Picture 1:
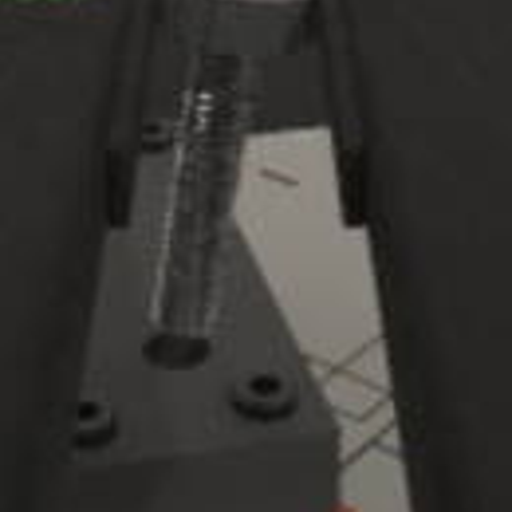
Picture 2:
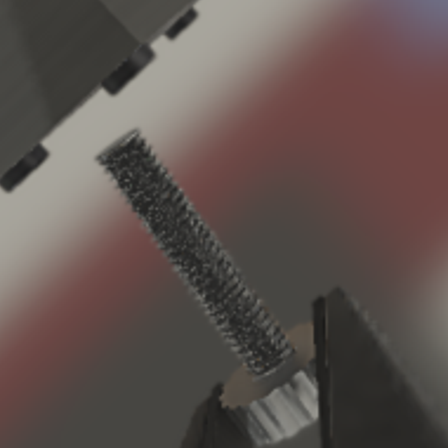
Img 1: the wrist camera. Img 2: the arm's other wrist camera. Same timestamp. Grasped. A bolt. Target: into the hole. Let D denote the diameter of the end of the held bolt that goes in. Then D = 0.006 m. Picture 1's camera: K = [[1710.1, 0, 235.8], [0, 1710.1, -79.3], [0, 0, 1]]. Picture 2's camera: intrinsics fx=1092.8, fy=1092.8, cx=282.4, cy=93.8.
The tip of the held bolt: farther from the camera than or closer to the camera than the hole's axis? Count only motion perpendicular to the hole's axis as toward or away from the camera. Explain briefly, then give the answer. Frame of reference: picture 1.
Picture 1: leading end at [183, 321], hole at [176, 349]
Picture 2: leading end at [115, 142], hole at [92, 94]
Let g be the gap along the axis, d the offset away from picture 1's camera, and s the offset to the right in picture 1
s ≈ 0.6 mm
In picture 1 it looks 2.5 mm out along the axis: 0.84 g + 0.55 d = 2.5
In picture 2 it looks 5.3 mm out along the axis: 1.0 g + 0.01 d = 5.3
Solving: g = 5.3 mm, d = -3.6 mm
So: closer
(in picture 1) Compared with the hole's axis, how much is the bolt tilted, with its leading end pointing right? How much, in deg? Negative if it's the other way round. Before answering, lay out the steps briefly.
Leading end at [183, 321]
30 mm back along its center line: [233, 16]
If it were straight, that would be at [180, 15]
The difference has a component of 53.1 px right
At about 11.73 px/mm, that's 53.1 / 11.73 = 4.5 mm
Its back end leans asin(4.5 / 30) = 9° that way, so its leading end points left
So: -9
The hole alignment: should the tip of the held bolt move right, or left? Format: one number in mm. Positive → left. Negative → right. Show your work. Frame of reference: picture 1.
Leading end at [183, 321], hole at [176, 349]
Gap along the axis ≈ 5.4 mm
Pushed straight in, it lands at [183, 372]
Its miss has a component of 6.6 px right
Scale that way ≈ 10.78 px/mm
Offset = 6.6 / 10.78 = 0.6 mm
So: 0.6
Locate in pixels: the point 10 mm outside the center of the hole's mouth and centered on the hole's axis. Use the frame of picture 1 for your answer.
[175, 256]
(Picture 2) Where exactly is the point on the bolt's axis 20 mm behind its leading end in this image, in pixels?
[224, 294]
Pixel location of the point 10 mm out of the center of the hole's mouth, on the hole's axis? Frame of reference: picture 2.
[156, 161]
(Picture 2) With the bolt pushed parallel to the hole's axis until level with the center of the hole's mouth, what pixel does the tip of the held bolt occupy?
[80, 105]
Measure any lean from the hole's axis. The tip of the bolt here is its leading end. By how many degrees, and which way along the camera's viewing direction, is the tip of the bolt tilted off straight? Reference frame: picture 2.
3° toward the camera
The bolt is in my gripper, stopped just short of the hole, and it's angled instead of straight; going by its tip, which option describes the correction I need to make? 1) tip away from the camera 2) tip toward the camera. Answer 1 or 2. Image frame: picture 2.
1
